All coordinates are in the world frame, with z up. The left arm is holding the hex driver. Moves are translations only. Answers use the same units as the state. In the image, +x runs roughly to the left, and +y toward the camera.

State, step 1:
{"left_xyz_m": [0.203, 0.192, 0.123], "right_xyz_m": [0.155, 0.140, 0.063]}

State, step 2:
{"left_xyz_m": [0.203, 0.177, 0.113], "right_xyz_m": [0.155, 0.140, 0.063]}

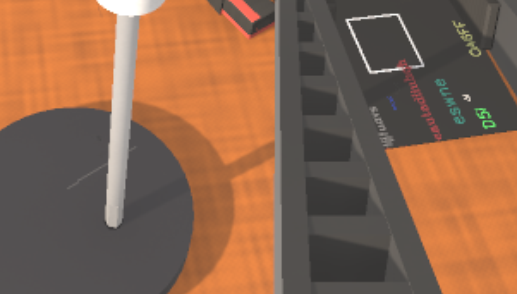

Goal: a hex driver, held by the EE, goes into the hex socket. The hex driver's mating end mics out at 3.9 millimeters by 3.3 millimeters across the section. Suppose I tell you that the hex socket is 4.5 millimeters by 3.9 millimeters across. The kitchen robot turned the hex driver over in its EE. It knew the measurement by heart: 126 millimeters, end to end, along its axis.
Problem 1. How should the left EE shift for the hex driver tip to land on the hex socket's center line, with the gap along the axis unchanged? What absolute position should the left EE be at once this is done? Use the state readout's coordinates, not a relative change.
[0.203, 0.177, 0.113]
